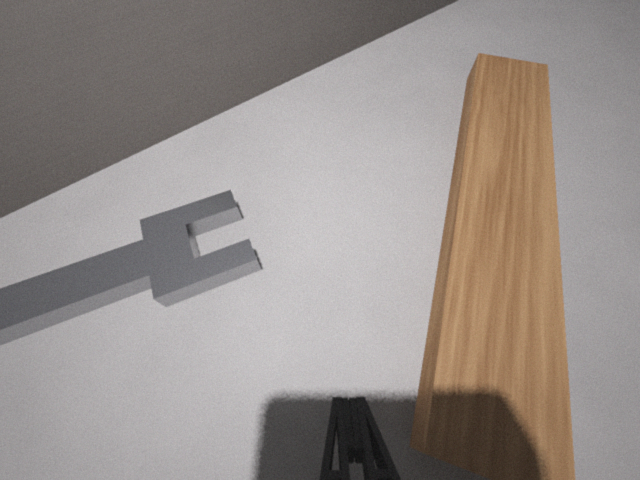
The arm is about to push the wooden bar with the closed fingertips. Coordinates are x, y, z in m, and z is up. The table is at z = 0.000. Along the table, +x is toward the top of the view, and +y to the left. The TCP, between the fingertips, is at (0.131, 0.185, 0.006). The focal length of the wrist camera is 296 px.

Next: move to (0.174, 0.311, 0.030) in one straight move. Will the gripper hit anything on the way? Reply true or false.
false
